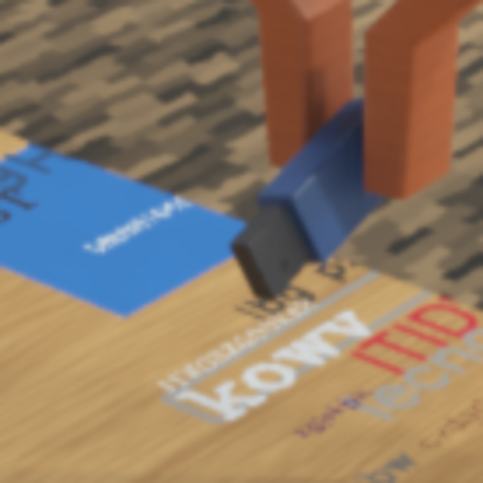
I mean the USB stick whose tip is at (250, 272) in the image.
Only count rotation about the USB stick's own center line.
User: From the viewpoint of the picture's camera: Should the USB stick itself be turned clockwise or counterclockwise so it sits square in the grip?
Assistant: Clockwise
